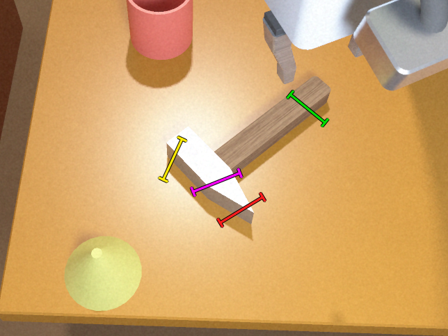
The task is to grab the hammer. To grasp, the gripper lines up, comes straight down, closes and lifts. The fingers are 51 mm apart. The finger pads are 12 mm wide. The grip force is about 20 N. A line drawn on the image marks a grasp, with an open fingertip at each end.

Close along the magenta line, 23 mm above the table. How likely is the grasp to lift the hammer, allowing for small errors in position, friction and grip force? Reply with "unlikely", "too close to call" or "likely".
likely
